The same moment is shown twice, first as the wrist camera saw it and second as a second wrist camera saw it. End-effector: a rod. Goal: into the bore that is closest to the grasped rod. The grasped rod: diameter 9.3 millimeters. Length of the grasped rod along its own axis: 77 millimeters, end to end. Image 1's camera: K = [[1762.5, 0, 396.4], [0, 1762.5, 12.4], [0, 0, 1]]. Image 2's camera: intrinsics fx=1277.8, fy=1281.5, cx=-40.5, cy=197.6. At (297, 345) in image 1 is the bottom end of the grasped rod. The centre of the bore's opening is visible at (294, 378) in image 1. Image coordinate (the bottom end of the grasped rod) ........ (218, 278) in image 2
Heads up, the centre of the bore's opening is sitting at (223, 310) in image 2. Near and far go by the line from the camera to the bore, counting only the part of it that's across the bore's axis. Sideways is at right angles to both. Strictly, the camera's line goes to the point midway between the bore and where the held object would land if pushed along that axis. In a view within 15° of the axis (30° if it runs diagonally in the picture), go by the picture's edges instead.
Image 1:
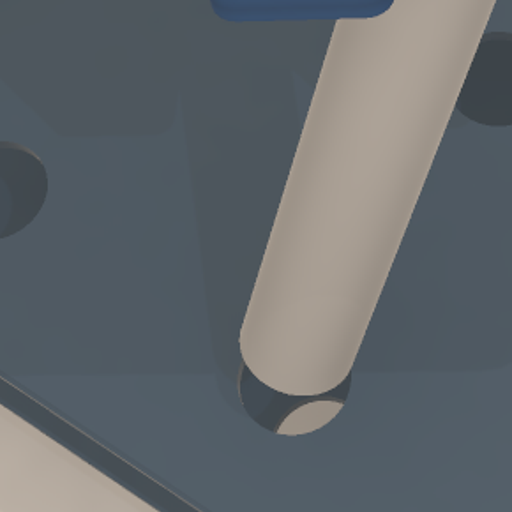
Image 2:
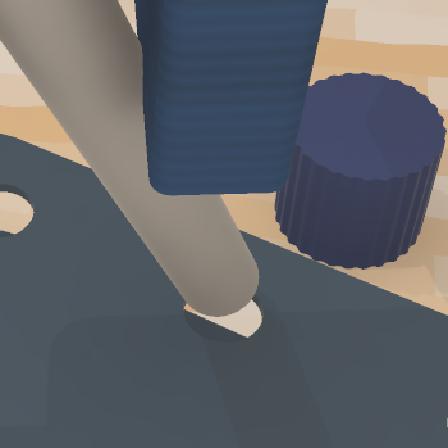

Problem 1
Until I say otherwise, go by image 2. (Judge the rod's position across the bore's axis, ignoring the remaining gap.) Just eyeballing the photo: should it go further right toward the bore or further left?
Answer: It should go further right.

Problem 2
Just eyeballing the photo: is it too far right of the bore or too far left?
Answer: It's too far left.

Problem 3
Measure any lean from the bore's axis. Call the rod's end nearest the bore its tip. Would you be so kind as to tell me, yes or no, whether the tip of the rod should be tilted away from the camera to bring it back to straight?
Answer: No

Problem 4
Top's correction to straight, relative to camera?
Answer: 20° away from the camera.

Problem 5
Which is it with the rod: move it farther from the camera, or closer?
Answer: Move it farther from the camera, 0.8 mm.

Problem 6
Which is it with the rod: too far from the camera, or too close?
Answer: Too close to the camera, 0.8 mm.
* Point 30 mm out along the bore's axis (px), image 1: (242, 246)
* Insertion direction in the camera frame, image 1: [0.07, 0.48, 0.87]
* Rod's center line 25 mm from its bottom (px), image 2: (166, 194)
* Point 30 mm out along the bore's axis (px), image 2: (243, 133)
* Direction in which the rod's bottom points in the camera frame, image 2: [0.38, 0.39, 0.84]
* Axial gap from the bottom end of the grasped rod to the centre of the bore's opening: 0.0069 m
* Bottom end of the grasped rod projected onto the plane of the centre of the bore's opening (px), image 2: (214, 314)
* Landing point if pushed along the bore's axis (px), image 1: (306, 371)
